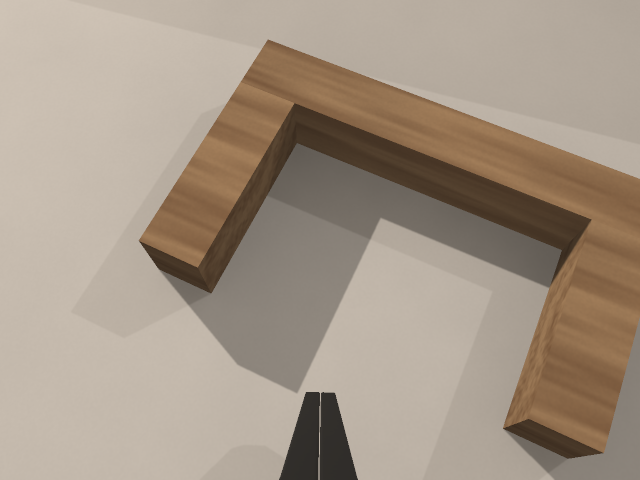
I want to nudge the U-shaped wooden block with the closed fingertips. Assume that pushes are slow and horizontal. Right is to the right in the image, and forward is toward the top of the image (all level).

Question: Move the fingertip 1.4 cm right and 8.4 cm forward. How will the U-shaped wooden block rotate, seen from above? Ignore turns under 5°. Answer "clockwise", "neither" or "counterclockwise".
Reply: clockwise

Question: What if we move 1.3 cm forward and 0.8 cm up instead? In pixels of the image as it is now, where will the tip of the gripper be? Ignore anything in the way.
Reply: [320, 347]

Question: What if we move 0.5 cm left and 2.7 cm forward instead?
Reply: [298, 293]
